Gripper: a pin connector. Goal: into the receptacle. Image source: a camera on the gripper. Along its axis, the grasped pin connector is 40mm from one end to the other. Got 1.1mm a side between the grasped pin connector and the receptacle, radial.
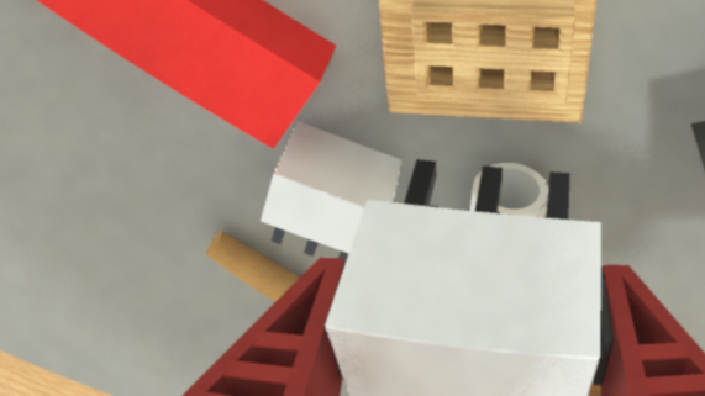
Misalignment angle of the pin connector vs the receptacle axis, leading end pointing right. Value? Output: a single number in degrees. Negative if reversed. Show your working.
Leading end at (491, 196)
30 mm back along its center line: (470, 333)
If it were straight, that would be at (480, 334)
The difference has a component of 10.1 px left
At about 6.46 px/mm, that's 10.1 / 6.46 = 1.6 mm
Its back end leans asin(1.6 / 30) = 3° that way, so its leading end points right
=> 3
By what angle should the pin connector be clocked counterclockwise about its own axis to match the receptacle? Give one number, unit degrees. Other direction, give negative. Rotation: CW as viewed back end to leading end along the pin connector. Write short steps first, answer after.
Across its leading end, its midline runs from (418, 189) to (566, 202)
Matched to the receptacle, that would run from (418, 189) to (566, 202)
So it's rolled about 0°
=> 0
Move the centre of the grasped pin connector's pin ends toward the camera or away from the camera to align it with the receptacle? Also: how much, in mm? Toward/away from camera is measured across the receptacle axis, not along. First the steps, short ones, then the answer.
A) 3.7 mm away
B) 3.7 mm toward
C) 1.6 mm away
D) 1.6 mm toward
Leading end at (491, 196), receptacle at (491, 59)
Gap along the axis ≈ 39.0 mm
Pushed straight in, it lands at (502, 73)
Its miss has a component of 13.1 px away from the camera
Scale that way ≈ 3.54 px/mm
Offset = 13.1 / 3.54 = 3.7 mm
=> B
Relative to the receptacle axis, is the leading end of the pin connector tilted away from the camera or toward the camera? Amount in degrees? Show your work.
If it were straight, the pin connector would be seen about 47° from end-on
It's seen about 47° from end-on
Its back end leans 47 - 47 = 0°
=> 0°
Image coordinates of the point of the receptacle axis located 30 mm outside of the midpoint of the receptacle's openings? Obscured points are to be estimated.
(482, 148)
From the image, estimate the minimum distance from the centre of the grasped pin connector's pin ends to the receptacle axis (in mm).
4.5 mm
